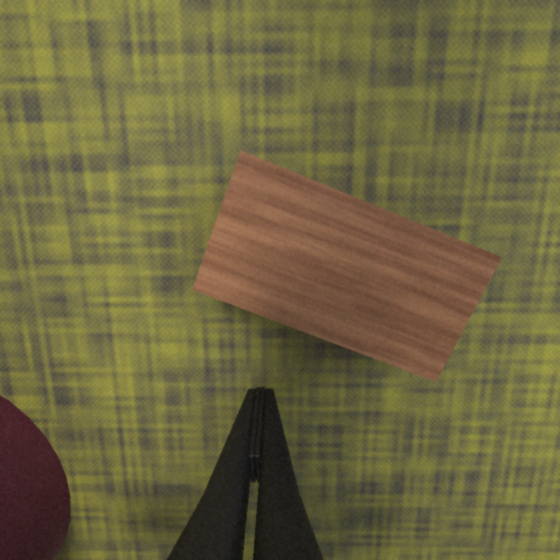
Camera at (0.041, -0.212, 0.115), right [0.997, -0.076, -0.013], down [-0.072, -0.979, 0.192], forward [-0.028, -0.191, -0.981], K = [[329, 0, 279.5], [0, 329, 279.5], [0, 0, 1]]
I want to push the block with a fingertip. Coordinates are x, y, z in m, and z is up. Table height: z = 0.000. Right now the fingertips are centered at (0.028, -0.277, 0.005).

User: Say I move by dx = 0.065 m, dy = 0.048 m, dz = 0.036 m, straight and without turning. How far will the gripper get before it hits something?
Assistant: About 0.040 m

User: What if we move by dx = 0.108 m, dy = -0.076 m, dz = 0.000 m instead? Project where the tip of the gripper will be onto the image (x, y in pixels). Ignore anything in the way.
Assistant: (544, 553)
